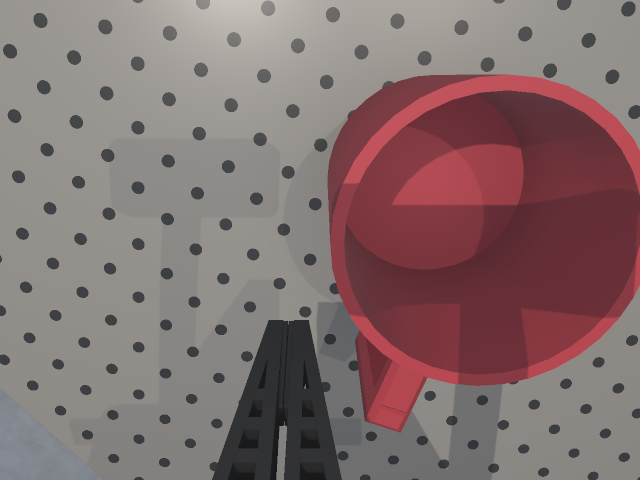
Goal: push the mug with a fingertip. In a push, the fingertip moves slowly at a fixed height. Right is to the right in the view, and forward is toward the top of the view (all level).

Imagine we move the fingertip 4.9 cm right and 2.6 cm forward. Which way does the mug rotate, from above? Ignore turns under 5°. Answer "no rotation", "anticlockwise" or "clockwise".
no rotation
